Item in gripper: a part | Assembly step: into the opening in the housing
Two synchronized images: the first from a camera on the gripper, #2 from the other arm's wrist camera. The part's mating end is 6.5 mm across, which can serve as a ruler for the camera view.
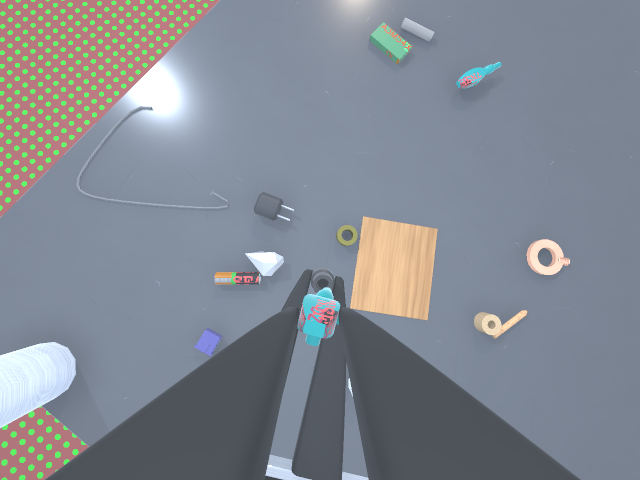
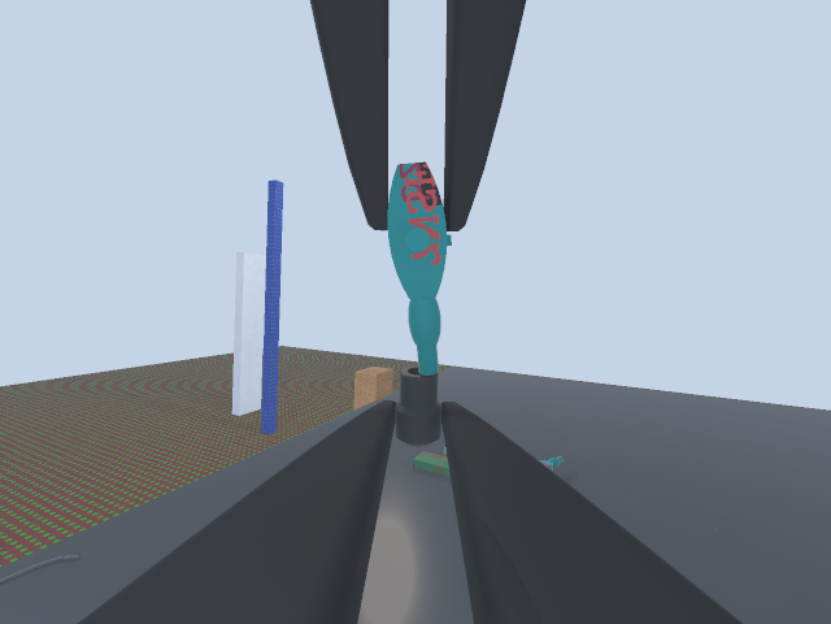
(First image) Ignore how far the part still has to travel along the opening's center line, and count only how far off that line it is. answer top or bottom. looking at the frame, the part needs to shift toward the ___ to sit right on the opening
top

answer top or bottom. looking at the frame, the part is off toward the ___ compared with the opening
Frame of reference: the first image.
bottom

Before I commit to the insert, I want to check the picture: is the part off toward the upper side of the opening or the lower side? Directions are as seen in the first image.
It's off toward the lower side in the picture.

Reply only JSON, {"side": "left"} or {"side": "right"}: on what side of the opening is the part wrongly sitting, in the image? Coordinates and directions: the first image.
{"side": "right"}

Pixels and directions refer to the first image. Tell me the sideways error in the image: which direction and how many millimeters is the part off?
Right, 2.3 mm

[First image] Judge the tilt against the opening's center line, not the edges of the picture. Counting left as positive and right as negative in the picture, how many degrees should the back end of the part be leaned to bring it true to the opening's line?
-6°

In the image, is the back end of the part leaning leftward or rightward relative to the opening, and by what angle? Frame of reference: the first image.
Leftward, 6°

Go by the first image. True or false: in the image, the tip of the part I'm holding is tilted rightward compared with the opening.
True
